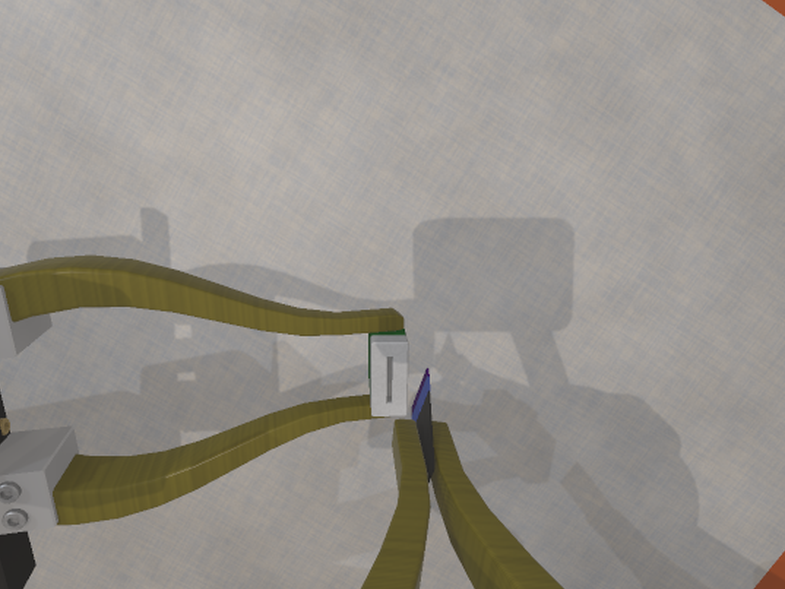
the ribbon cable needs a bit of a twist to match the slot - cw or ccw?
ccw
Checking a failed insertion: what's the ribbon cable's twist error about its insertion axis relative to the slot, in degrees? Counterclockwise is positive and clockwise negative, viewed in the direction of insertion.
-16°
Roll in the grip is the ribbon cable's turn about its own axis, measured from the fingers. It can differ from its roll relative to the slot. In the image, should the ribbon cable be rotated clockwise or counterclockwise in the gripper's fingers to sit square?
counterclockwise
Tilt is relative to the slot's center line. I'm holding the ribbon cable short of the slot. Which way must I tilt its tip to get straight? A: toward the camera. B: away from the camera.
B
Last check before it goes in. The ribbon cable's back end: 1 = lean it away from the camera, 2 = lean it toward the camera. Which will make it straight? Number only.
2
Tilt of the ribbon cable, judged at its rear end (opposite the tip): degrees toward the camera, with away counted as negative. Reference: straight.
-4°
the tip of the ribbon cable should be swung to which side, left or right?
left
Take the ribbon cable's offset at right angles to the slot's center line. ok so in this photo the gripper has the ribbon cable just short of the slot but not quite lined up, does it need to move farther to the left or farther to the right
farther to the left
